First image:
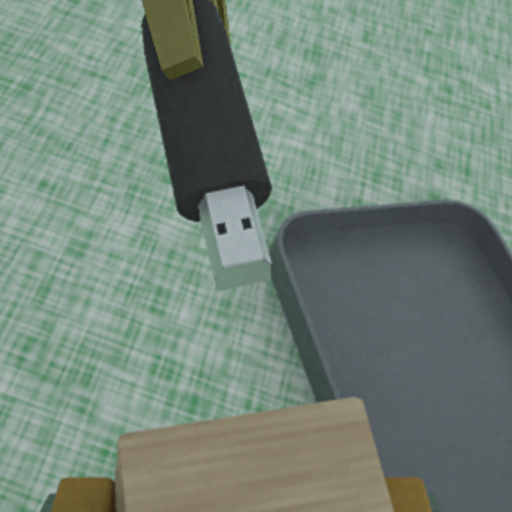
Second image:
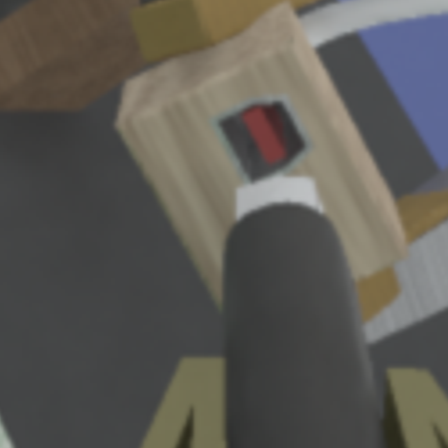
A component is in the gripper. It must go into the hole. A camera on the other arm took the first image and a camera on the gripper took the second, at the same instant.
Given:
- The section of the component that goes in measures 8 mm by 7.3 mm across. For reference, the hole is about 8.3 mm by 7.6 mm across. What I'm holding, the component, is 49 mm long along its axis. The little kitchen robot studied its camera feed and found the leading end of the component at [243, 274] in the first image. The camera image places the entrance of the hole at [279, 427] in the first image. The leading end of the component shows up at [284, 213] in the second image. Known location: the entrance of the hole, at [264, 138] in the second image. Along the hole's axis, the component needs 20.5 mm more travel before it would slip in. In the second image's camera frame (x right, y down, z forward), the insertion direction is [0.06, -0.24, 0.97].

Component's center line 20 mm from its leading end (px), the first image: [214, 157]
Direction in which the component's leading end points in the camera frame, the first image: [0.22, 0.77, -0.60]
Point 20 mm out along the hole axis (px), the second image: [270, 212]
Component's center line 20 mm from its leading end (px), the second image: [294, 320]
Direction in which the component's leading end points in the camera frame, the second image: [0.06, -0.27, 0.96]
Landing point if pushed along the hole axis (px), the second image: [277, 137]
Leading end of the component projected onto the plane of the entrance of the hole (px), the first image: [276, 425]
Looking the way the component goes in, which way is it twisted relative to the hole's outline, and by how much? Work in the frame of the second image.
Clockwise, 9°
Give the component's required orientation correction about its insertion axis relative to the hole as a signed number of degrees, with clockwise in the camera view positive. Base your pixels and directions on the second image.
-9°
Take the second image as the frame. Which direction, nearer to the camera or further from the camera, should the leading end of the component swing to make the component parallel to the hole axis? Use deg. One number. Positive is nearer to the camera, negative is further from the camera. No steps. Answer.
-2
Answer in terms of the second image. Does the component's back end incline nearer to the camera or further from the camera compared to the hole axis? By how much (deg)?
Further, 2°
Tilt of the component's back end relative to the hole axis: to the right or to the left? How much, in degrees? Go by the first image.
Left, 2°
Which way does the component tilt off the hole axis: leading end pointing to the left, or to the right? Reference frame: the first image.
Right
